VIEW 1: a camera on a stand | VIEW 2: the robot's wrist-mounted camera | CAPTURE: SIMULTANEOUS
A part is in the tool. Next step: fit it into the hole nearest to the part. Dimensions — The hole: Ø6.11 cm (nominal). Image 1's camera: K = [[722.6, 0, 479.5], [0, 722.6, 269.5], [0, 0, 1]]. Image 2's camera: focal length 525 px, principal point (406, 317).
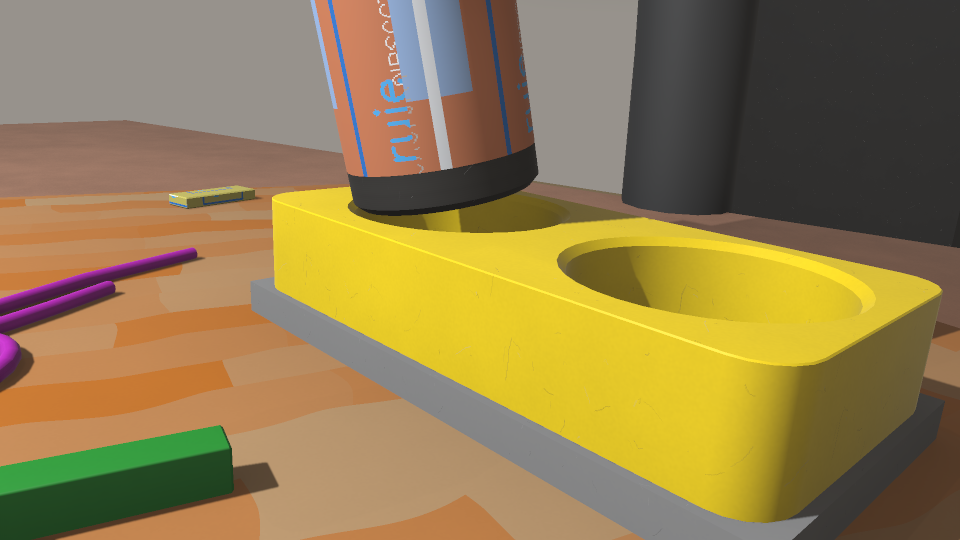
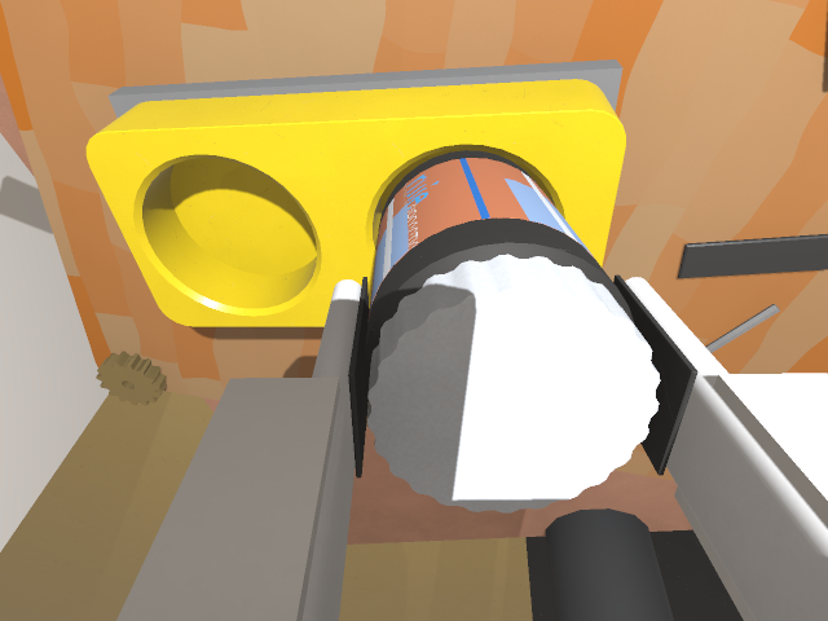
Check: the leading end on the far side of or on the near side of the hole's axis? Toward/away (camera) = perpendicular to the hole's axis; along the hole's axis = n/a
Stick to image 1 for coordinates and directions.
Near side
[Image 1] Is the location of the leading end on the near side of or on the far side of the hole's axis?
Near side
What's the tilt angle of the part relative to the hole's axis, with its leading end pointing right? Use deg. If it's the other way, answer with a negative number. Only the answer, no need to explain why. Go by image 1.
11
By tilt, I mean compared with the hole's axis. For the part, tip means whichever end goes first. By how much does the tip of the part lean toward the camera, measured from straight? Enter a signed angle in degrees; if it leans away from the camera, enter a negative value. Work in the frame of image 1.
-2°
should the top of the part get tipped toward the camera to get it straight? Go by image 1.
no
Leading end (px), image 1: (447, 191)
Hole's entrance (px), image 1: (459, 207)
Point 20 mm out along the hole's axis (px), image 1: (462, 139)
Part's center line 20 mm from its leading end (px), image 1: (435, 122)
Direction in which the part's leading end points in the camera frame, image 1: [0.15, 0.94, 0.31]
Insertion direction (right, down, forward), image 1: [-0.05, 0.96, 0.27]
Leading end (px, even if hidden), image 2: (463, 235)
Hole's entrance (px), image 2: (463, 240)
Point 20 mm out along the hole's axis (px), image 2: (463, 276)
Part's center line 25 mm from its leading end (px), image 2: (472, 269)
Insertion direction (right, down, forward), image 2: [0.09, -0.65, 0.76]
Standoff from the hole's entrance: 5 mm
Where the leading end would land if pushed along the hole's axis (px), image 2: (463, 227)
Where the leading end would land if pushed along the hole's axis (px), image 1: (446, 209)
